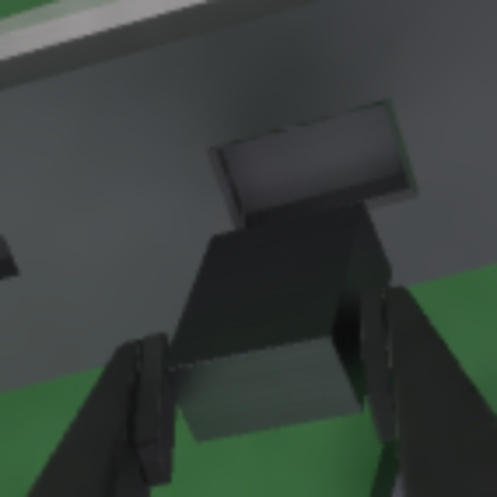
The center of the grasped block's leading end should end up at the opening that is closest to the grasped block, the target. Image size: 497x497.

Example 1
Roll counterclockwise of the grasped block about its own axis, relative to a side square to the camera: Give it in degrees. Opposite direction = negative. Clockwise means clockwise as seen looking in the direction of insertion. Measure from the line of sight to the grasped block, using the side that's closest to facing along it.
34.1
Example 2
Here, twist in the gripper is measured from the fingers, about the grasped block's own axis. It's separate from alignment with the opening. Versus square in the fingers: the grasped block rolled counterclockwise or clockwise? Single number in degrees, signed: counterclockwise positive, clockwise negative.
7.5
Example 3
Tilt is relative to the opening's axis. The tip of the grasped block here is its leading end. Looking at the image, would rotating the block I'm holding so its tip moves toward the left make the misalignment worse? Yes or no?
No
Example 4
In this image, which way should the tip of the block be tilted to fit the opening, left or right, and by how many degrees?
Left, 11.1 degrees
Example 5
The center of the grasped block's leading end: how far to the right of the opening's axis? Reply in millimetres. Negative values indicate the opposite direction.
-1.8
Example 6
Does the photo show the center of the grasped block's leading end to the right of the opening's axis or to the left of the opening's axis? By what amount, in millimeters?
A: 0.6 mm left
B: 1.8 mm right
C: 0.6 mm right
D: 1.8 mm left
D
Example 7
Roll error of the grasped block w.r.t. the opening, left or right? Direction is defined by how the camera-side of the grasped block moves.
Left
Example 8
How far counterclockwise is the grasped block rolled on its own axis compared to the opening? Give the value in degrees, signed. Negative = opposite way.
3.9
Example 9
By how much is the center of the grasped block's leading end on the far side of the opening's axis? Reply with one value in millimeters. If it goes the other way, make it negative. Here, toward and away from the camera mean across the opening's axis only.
2.7
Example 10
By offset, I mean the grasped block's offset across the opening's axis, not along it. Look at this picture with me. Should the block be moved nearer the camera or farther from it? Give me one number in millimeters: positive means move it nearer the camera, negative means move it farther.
+2.7 mm
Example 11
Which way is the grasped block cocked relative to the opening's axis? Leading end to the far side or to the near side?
Near side
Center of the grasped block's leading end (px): (301,253)
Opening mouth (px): (313,173)
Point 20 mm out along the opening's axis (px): (319,268)
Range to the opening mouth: 19.6 cm
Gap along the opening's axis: 12.6 mm
